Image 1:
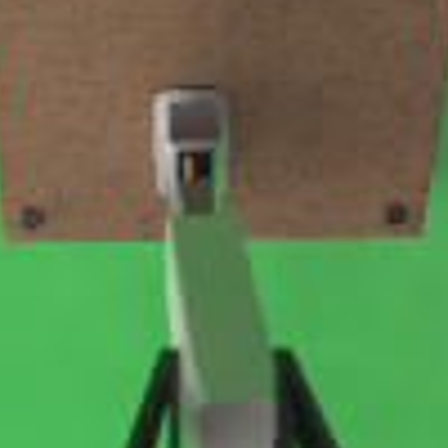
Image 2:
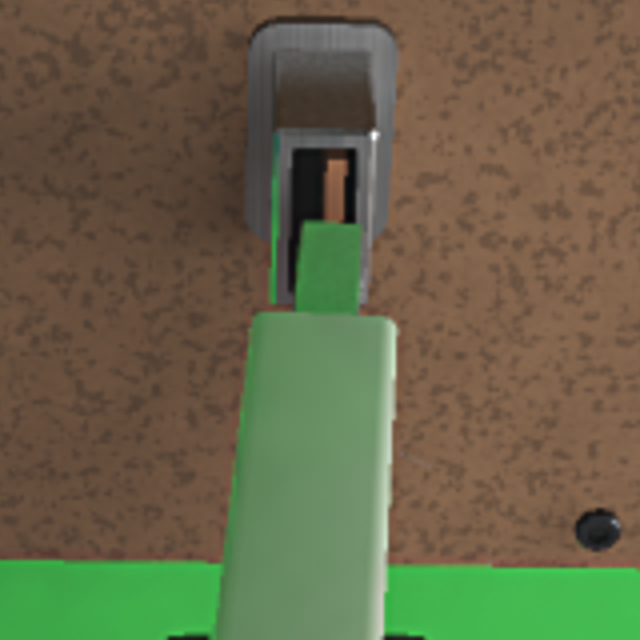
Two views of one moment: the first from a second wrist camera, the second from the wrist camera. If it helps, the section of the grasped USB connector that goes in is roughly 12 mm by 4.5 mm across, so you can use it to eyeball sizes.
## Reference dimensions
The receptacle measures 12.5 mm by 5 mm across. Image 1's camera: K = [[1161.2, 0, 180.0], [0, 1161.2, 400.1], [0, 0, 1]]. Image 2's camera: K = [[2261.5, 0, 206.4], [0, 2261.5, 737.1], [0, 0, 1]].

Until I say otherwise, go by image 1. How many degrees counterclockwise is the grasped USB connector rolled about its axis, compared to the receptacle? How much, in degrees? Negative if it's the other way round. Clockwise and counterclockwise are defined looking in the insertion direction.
0
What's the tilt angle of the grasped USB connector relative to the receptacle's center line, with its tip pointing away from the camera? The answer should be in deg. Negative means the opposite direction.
+3
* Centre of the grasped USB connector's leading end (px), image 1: [192, 215]
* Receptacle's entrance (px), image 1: [194, 187]
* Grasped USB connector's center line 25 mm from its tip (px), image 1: [211, 309]
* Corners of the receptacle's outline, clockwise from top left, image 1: [177, 150], [211, 150], [209, 222], [177, 222]
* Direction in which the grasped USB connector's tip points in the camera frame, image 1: [-0.09, -0.61, 0.79]
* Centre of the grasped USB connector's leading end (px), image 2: [330, 291]
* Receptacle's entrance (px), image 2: [322, 222]
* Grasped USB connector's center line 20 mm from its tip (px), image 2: [315, 466]
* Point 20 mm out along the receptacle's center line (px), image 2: [326, 373]
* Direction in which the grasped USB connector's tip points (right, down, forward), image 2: [0.09, -0.72, 0.69]
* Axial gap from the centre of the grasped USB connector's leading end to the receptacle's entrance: 8.7 mm
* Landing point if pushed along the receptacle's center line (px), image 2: [328, 229]
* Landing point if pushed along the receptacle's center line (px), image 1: [191, 184]
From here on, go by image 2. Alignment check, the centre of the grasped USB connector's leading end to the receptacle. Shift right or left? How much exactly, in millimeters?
0.4 mm left
